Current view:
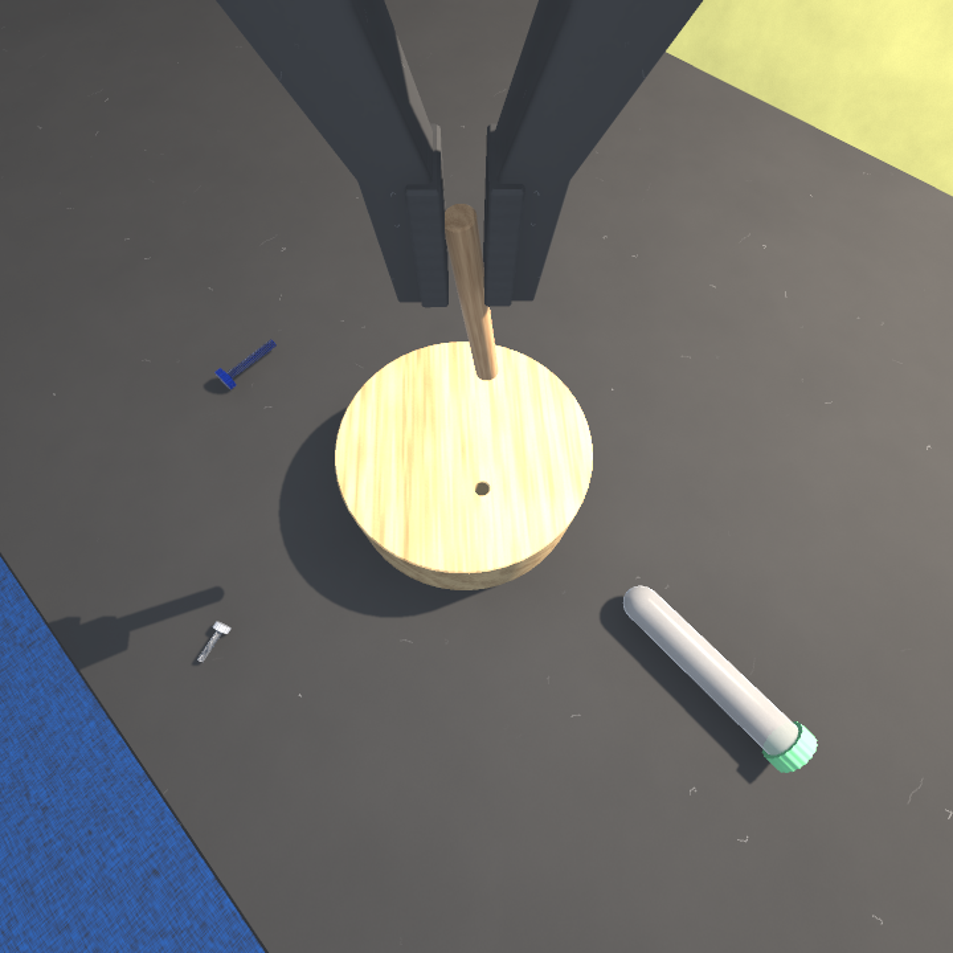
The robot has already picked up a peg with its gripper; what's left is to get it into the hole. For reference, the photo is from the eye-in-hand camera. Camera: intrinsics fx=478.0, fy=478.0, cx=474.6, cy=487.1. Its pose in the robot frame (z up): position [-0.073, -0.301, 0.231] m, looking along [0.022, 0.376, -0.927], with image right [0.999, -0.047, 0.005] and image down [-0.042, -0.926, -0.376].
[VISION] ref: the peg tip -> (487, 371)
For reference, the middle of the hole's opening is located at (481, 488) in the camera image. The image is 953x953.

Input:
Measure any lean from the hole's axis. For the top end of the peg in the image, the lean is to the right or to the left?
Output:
left

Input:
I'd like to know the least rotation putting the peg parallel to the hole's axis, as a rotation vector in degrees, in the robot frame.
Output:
[-5, 7, 0]

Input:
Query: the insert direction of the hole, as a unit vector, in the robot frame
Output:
[0.00, 0.00, -1.00]

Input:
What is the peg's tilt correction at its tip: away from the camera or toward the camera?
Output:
The tip needs 5° toward the camera.
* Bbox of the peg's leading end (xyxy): [477, 362, 496, 380]
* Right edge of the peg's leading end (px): (496, 371)
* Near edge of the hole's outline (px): (481, 495)
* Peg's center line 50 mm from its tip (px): (459, 218)
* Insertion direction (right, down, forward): [0.00, 0.38, 0.93]
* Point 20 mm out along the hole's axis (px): (482, 469)
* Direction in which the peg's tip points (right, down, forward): [0.12, 0.29, 0.95]
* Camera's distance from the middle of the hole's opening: 20.7 cm
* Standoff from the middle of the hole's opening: 84.0 mm
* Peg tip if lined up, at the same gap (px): (487, 371)
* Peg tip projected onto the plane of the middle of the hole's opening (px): (481, 488)
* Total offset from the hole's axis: 0.0 mm
